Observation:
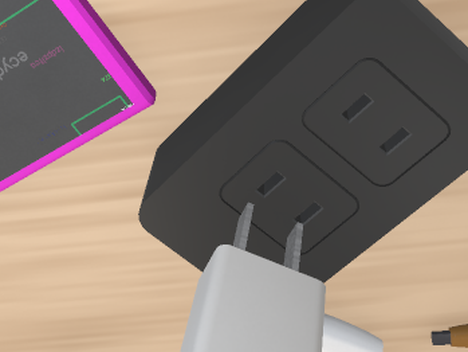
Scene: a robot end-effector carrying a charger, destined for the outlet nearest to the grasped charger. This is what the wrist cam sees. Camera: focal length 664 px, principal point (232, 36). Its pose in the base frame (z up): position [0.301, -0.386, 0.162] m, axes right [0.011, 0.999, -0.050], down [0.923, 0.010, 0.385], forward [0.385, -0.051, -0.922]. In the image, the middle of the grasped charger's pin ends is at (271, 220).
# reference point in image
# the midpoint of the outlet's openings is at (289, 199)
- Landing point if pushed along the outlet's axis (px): (270, 206)

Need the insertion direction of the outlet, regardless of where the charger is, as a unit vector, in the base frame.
[0.00, 0.00, -1.00]
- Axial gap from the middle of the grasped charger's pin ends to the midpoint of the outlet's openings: 5.4 mm

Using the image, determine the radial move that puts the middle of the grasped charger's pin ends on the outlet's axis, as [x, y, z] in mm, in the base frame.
[-2.0, 4.5, 0.0]

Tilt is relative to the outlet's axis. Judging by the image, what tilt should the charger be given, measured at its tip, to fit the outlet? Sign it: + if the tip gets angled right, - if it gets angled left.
-7°

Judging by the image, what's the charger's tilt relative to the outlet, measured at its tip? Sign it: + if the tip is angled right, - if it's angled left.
7°

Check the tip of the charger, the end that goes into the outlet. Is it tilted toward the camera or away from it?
Toward the camera

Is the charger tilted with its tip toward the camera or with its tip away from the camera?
It's tilted 9° with its tip toward the camera.

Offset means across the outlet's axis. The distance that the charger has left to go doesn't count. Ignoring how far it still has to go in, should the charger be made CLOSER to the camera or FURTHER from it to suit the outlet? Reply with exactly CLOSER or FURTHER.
CLOSER

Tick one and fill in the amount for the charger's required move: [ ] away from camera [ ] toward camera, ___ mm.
Toward camera, 1.9 mm

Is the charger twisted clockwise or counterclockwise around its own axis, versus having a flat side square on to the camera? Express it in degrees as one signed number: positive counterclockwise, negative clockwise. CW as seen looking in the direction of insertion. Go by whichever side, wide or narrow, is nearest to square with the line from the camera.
-16

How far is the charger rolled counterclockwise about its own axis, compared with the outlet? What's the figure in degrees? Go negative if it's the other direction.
20

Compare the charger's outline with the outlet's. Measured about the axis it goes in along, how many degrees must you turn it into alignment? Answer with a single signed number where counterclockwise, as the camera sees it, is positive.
-20 degrees
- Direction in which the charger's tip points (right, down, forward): [0.17, -0.52, 0.83]

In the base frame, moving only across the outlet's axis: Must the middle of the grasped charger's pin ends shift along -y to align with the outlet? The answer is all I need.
No
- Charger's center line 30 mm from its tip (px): (252, 332)

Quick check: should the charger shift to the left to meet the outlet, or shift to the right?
It should shift to the right.
